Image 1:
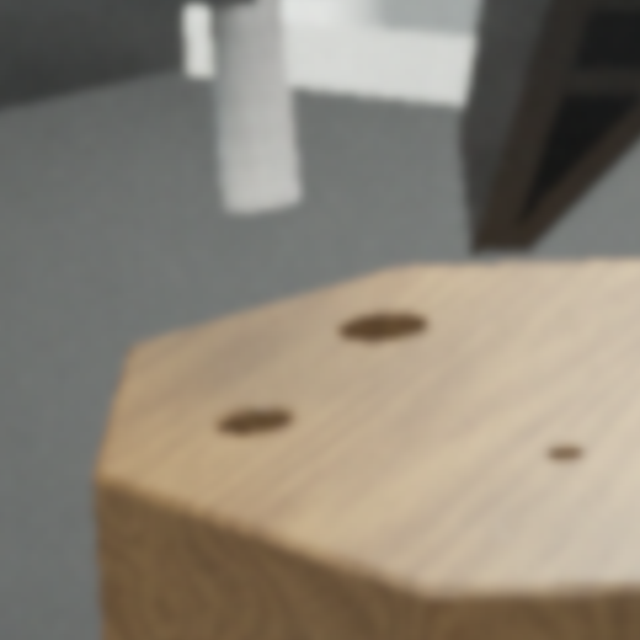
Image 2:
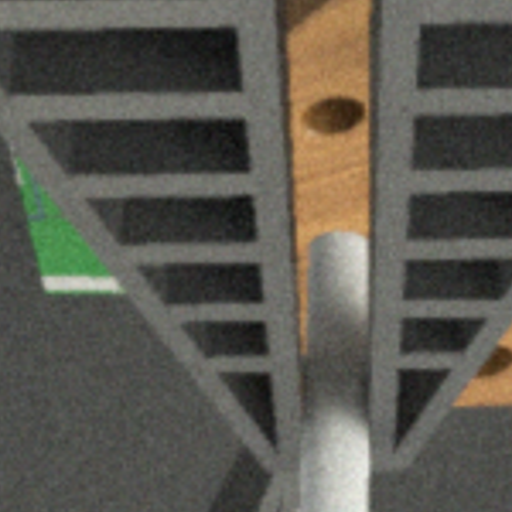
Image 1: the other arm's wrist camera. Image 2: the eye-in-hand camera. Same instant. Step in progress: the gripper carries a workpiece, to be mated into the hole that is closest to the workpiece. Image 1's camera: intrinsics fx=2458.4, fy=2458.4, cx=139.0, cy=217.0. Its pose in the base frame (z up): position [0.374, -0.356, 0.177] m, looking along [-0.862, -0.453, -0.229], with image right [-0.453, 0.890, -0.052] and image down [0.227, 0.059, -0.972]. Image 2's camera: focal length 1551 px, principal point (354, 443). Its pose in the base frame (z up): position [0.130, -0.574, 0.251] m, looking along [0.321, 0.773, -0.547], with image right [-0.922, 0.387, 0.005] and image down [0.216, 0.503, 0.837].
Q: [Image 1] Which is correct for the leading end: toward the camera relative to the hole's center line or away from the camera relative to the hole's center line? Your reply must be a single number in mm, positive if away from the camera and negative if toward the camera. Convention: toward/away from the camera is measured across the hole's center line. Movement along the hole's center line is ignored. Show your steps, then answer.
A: Image 1: leading end at (261, 201), hole at (254, 420)
Image 2: leading end at (338, 246), hole at (333, 117)
Let g be the gap along the axis, d the offset away from image 1's camera, and s the offset to the right in image 1
s ≈ 1.5 mm
In image 1 it looks 18.7 mm out along the axis: 0.95 g + 0.31 d = 18.7
In image 2 it looks 15.1 mm out along the axis: 0.71 g - 0.53 d + 0.47 s = 15.1
Solving: g = 19.9 mm, d = -0.6 mm
Answer: -0.6
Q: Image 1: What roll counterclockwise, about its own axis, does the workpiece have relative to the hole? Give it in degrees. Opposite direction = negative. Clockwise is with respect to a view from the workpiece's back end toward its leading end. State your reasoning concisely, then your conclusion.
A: Across its leading end, its midline runs from (231, 210) to (291, 193)
Matched to the hole, that would run from (244, 210) to (278, 193)
So it's rolled about 23° clockwise
Answer: -23
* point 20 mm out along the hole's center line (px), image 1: (244, 199)
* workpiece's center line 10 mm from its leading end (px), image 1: (251, 87)
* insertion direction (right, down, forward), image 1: [0.05, 0.97, 0.23]
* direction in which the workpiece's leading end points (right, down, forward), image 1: [0.10, 0.98, 0.20]
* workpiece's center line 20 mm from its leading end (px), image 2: (336, 376)
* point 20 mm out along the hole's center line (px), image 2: (333, 238)
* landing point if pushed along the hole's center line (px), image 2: (338, 126)
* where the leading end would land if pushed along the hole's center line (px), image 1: (270, 422)
